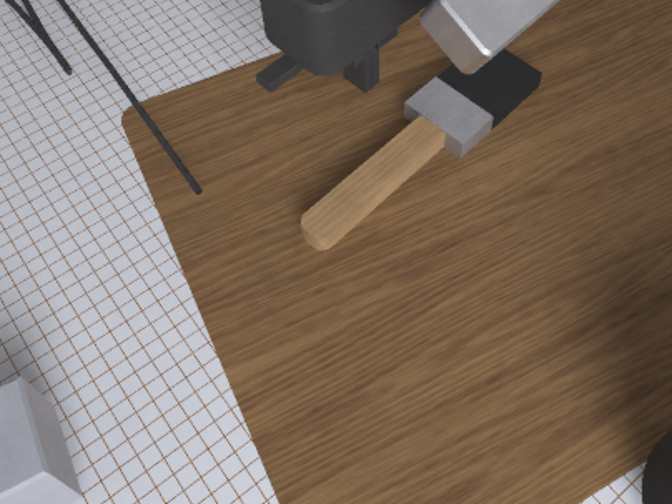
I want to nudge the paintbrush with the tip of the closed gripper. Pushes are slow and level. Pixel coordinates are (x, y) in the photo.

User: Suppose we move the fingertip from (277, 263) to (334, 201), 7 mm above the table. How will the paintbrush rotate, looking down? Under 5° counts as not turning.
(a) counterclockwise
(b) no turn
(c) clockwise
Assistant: b
